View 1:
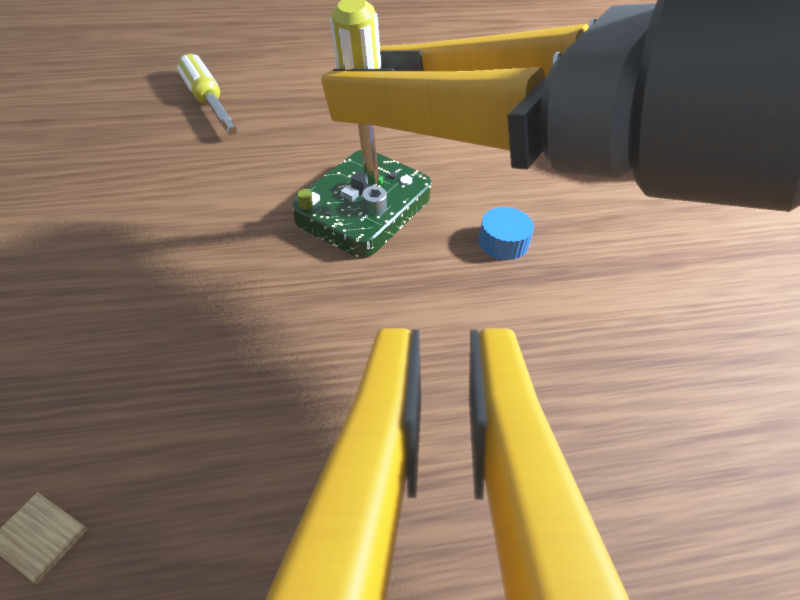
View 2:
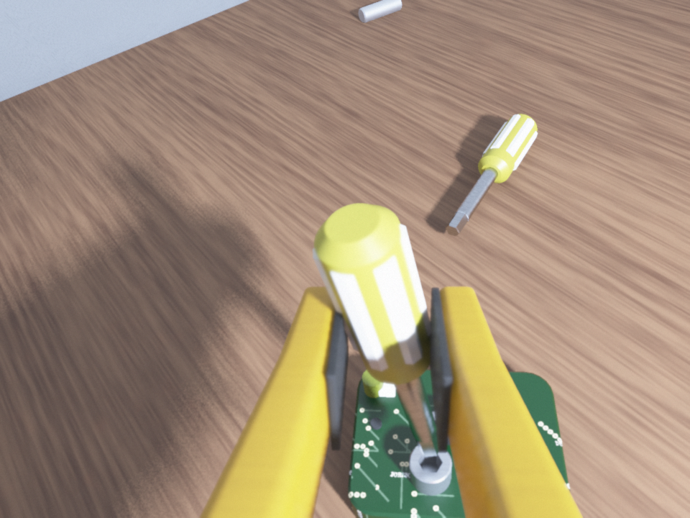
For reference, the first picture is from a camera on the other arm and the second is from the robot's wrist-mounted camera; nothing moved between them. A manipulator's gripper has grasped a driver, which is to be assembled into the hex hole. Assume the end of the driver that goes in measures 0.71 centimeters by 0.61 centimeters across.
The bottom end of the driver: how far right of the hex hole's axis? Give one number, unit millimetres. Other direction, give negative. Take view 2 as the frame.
0.1
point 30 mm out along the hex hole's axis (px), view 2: [429, 412]
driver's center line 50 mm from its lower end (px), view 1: [362, 96]
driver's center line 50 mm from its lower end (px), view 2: [396, 349]
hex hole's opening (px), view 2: [430, 461]
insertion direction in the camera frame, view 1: [-0.04, 0.65, 0.76]
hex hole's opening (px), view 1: [374, 193]
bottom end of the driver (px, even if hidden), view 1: [372, 180]
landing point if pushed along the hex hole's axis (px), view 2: [430, 457]
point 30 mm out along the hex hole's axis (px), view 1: [374, 142]

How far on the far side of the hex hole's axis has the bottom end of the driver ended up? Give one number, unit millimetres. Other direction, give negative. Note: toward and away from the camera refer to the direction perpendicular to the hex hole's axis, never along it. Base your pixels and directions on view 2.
1.4

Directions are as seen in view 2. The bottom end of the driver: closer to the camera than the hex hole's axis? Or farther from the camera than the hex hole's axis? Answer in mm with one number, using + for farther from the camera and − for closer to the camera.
1.4
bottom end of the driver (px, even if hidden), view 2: [430, 446]
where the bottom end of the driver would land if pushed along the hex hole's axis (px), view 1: [372, 192]

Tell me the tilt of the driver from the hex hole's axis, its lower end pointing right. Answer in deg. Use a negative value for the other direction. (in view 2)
9
